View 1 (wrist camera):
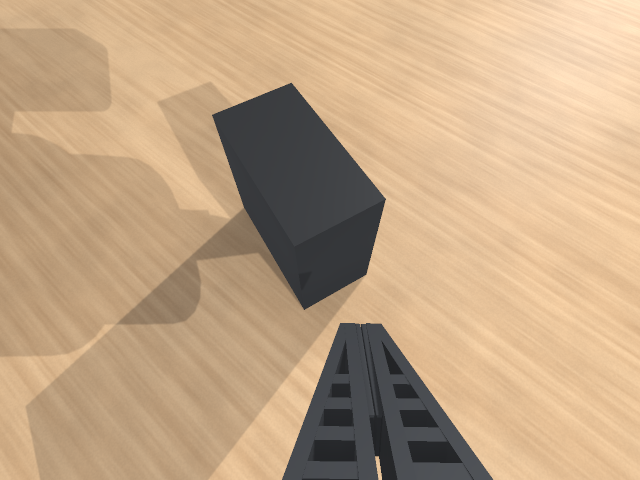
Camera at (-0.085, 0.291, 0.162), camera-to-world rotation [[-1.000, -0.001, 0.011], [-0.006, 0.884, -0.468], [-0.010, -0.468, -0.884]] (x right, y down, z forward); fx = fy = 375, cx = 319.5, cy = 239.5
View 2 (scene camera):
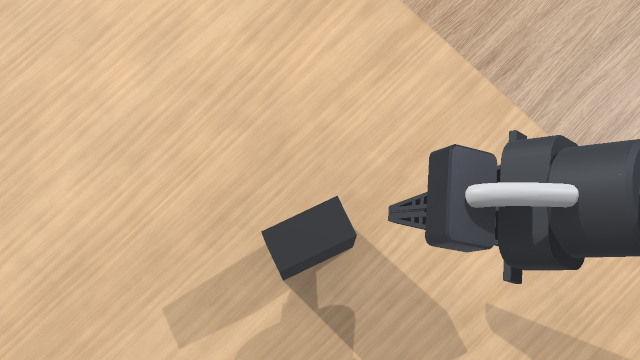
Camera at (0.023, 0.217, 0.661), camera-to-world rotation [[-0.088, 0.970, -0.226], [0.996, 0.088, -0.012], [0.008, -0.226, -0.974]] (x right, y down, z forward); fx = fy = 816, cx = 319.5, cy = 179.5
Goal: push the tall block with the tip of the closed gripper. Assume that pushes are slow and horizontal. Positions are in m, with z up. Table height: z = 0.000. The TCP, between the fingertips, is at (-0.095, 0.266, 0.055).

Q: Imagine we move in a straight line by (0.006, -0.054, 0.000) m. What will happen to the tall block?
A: It slides, and turns counterclockwise by about 15° (seen from above).

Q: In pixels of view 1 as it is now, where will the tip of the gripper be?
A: (335, 184)

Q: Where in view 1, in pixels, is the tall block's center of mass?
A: (298, 204)
